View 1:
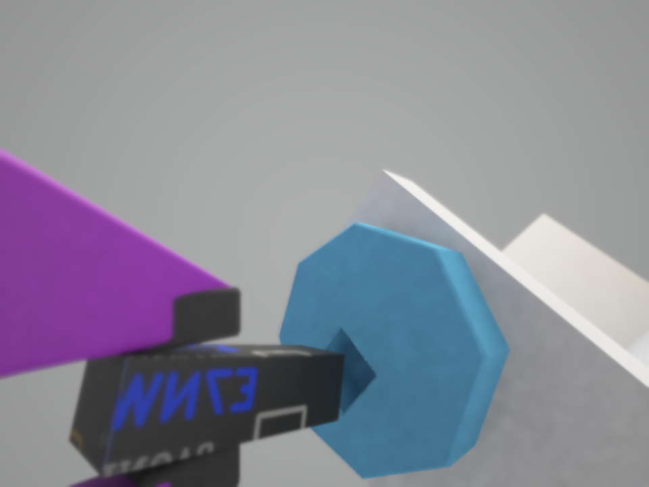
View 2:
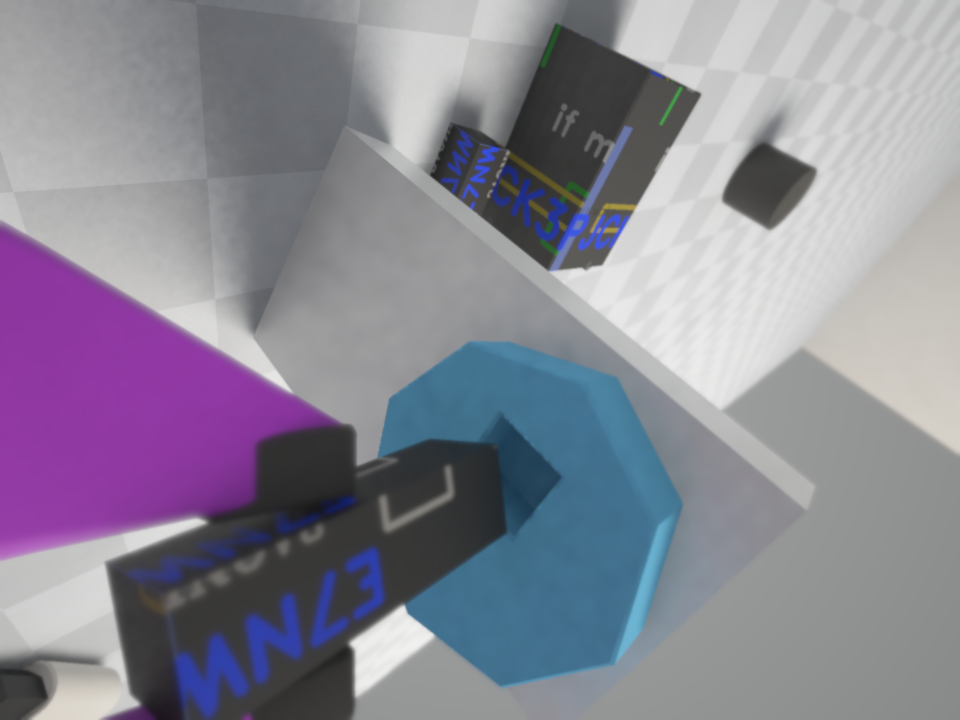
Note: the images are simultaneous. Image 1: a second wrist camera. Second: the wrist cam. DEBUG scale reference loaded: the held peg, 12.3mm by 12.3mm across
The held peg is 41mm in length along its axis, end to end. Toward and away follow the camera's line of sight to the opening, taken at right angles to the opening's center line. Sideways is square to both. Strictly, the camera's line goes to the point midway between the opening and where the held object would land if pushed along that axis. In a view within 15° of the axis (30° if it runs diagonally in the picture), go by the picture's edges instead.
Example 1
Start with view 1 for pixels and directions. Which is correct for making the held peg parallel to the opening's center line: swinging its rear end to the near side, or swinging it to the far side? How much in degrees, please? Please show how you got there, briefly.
If it were straight, the held peg would be seen about 46° from end-on
It's seen about 41° from end-on
Its rear end leans 46 - 41 = 5° to the near side, so its tip points to the far side
Final answer: Far side, 5 degrees
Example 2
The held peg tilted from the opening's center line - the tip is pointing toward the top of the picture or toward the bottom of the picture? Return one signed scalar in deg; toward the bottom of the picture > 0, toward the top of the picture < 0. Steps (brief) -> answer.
Tip at [318, 380]
30 mm back along its center line: [180, 393]
If it were straight, that would be at [173, 418]
The difference has a component of 22.4 px toward the top of the picture
At about 7.43 px/mm, that's 22.4 / 7.43 = 3.0 mm
Its rear end leans asin(3.0 / 30) = 6° that way, so its tip points toward the bottom of the picture
Final answer: +6
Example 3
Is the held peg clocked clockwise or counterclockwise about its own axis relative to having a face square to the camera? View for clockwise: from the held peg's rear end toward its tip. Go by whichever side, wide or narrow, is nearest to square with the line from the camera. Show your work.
Across its tip, its midline runs from [314, 412] to [321, 349]
Square to the camera, that would run from [321, 413] to [315, 349]
So it's rolled about 15° clockwise
Final answer: Clockwise
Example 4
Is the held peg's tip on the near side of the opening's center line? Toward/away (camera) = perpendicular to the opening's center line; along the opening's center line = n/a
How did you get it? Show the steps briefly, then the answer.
View 1: tip at [318, 380], opening at [340, 370]
View 2: tip at [466, 483], opening at [505, 476]
Let g be the gap along the axis, d the offset away from view 1's camera, and s the offset downward in view 1
s ≈ 0.8 mm
In view 1 it looks 5.0 mm out along the axis: 0.67 g + 0.74 d - 0.01 s = 5.0
In view 2 it looks 5.5 mm out along the axis: 0.58 g - 0.81 d + 0.01 s = 5.5
Solving: g = 8.4 mm, d = -0.8 mm
Final answer: Yes
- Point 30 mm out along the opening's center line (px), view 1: [221, 400]
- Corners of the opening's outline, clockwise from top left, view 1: [340, 327], [375, 375], [341, 413], [311, 364]
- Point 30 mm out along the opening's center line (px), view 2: [351, 531]
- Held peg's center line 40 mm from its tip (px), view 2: [158, 643]
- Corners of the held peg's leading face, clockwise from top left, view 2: [429, 438], [497, 443], [507, 532], [439, 519]
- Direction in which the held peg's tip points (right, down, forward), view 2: [0.61, -0.14, 0.78]
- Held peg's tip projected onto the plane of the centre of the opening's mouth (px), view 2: [499, 472]
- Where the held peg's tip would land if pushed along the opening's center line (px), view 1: [344, 373]
